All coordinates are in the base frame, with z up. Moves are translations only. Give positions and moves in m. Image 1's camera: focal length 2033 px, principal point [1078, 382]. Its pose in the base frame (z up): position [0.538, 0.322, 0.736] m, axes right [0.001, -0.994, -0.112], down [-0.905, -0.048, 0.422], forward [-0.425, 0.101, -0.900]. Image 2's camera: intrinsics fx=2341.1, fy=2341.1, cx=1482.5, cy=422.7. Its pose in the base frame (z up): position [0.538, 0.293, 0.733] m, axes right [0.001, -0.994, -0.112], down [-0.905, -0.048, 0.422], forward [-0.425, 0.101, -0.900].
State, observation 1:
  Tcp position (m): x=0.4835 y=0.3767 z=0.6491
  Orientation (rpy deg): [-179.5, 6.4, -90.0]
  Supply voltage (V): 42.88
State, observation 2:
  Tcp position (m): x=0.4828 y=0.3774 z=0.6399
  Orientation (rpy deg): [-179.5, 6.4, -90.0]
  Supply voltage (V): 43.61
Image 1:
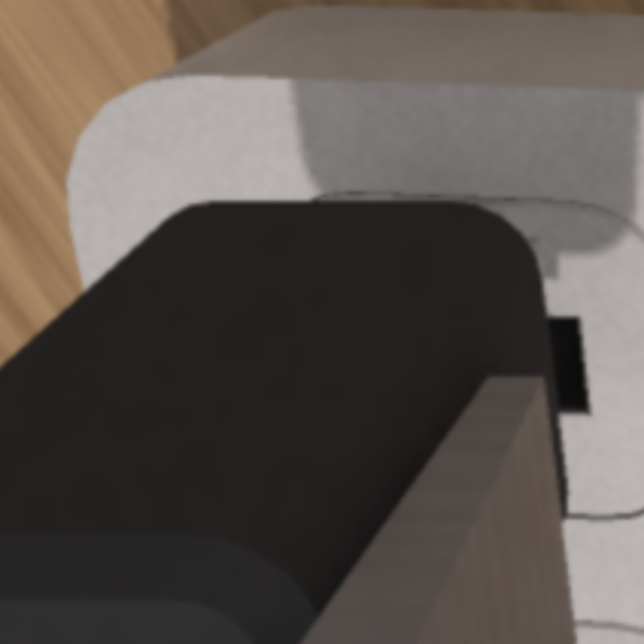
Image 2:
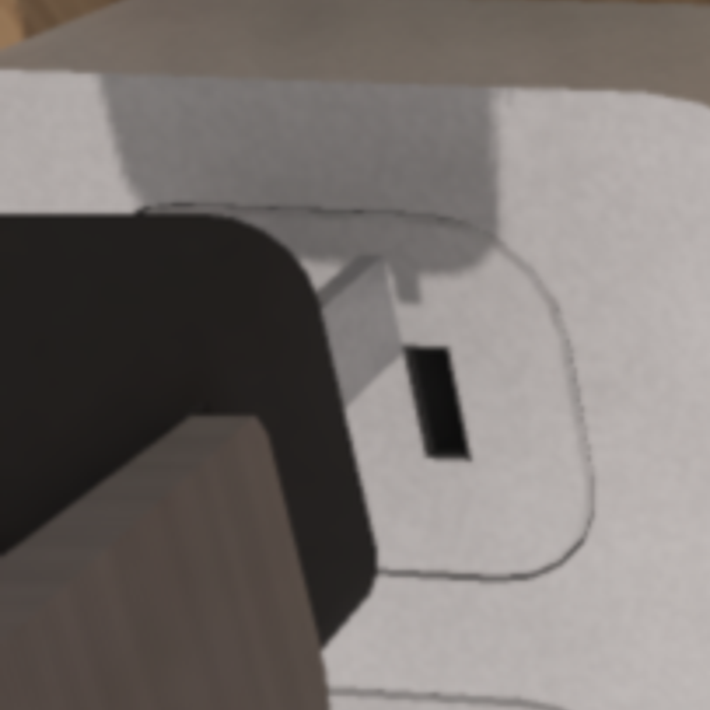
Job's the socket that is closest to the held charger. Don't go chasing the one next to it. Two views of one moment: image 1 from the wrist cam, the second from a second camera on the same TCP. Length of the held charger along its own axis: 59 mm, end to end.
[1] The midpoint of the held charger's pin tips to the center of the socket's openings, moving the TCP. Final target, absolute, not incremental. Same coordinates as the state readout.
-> x=0.4748 y=0.3770 z=0.6366
